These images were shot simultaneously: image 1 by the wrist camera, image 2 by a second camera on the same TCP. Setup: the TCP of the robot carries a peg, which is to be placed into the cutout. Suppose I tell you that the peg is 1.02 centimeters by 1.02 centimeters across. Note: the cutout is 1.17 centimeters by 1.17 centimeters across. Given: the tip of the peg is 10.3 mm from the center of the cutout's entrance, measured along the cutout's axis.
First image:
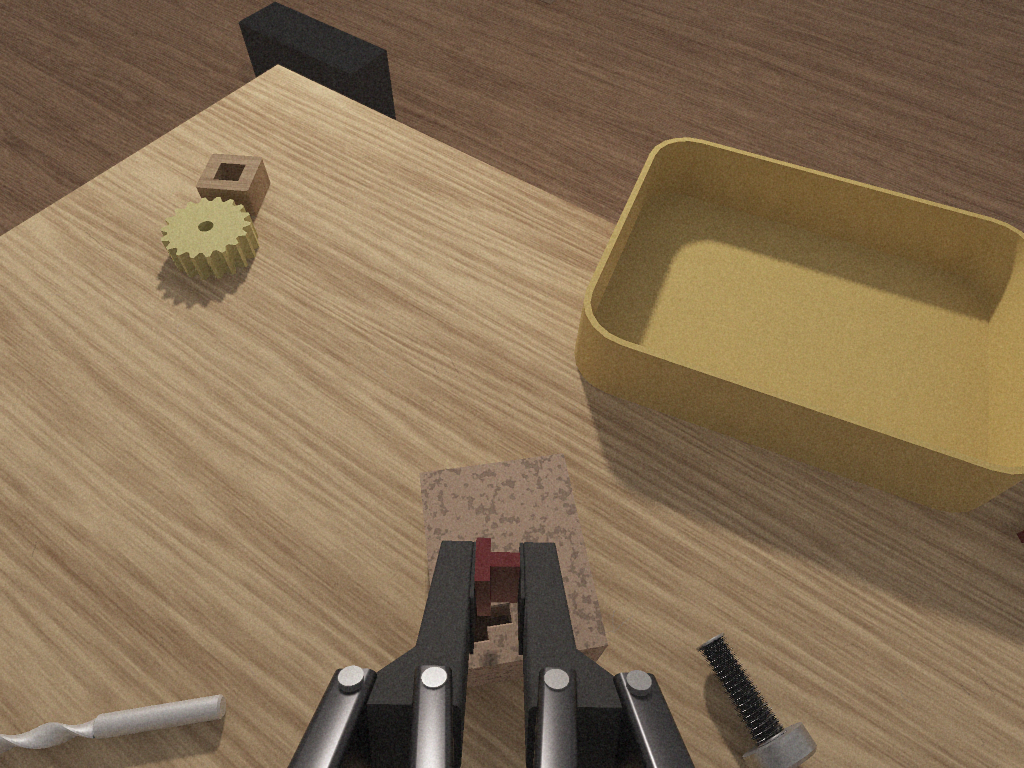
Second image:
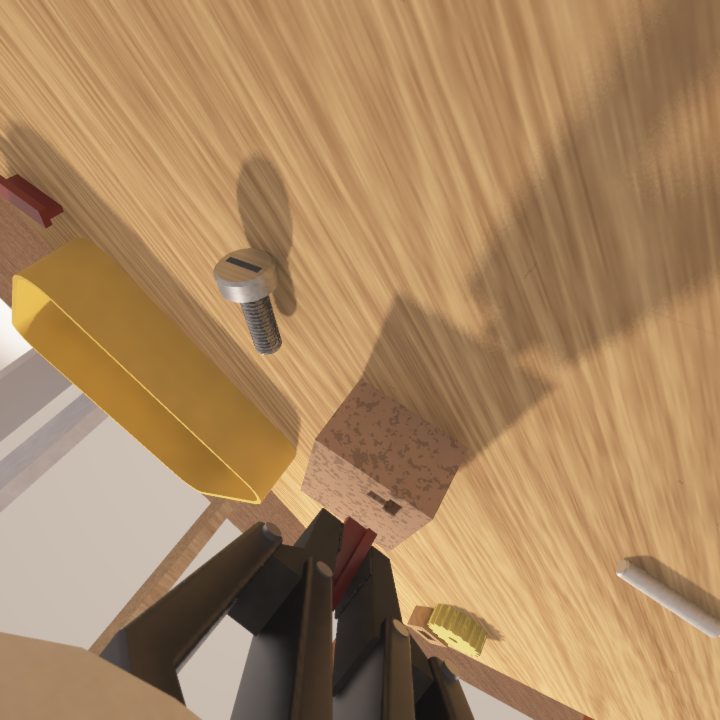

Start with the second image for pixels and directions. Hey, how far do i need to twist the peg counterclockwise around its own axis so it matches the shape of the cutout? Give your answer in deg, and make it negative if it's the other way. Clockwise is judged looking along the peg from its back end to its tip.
10
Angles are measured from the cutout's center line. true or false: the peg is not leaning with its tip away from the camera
true
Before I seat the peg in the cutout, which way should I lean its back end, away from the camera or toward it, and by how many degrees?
Toward the camera, by 3 degrees.
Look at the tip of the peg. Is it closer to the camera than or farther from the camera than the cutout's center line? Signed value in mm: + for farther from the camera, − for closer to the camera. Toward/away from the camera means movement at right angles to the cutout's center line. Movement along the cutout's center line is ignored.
2
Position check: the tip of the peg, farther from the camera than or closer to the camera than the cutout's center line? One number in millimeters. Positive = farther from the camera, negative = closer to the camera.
2
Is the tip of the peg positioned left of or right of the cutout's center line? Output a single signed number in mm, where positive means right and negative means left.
-3
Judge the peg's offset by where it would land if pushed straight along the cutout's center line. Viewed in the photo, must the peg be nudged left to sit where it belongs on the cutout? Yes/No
No
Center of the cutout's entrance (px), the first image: (489, 616)
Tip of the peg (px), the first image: (497, 596)
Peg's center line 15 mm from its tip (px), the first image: (497, 575)
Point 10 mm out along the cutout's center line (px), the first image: (489, 607)
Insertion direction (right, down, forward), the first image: [-0.03, 0.55, 0.84]
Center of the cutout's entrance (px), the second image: (383, 502)
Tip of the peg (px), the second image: (360, 525)
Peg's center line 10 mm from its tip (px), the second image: (344, 553)
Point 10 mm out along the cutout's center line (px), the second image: (368, 527)
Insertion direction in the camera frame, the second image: [0.51, -0.66, 0.55]
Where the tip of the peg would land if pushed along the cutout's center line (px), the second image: (375, 500)
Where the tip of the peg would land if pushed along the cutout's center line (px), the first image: (497, 606)
